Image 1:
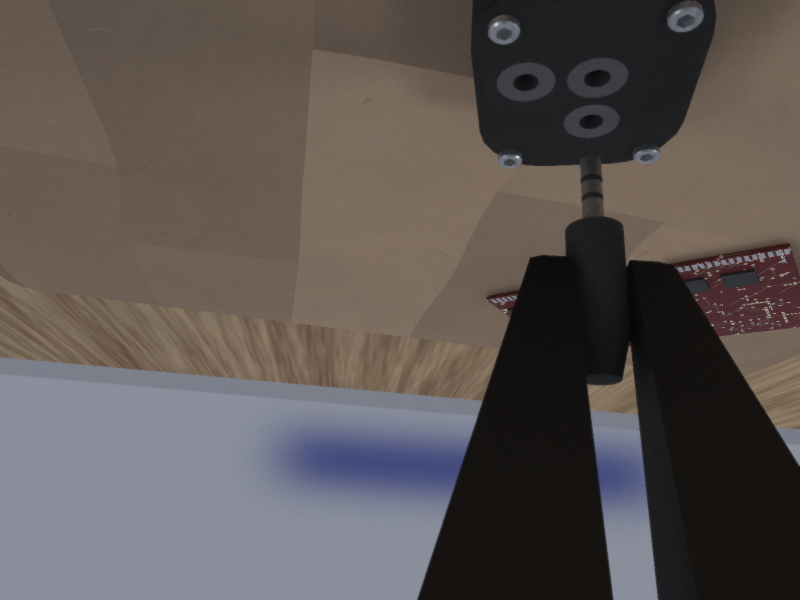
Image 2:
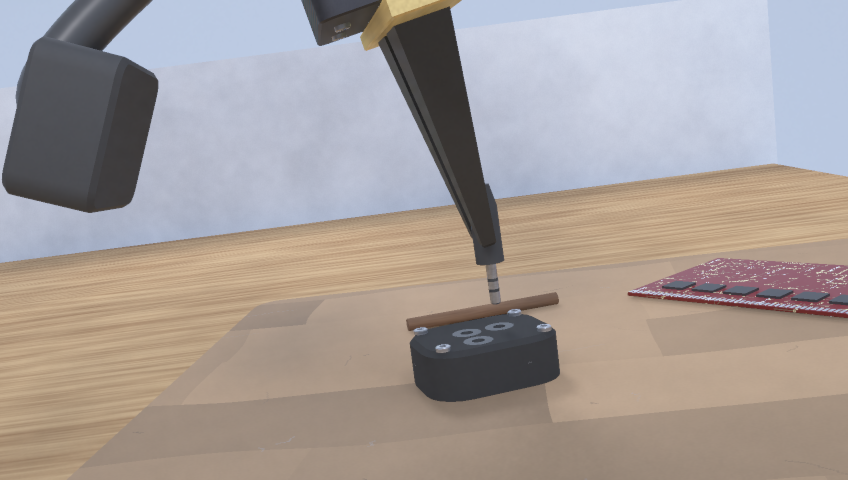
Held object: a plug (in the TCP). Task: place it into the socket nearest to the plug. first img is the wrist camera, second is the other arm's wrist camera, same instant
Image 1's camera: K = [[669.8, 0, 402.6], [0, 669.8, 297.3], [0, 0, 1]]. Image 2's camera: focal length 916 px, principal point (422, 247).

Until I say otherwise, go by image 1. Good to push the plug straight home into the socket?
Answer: Yes. It's lined up and straight, so slide it straight in.
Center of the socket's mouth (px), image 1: (591, 121)
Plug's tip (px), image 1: (590, 158)
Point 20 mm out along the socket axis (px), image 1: (595, 222)
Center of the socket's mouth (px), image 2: (499, 326)
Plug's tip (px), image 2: (496, 303)
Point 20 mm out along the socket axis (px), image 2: (492, 267)
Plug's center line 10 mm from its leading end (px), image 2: (491, 273)
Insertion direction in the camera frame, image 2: [0.13, 0.98, 0.16]
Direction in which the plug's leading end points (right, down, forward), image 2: [0.15, 0.98, 0.16]
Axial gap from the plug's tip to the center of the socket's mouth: 7.9 mm
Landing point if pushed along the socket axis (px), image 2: (498, 326)
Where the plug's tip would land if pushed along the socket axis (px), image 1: (588, 120)
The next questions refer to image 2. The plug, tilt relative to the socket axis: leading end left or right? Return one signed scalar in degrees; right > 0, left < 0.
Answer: 1
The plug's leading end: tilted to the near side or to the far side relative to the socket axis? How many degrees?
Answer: 0°
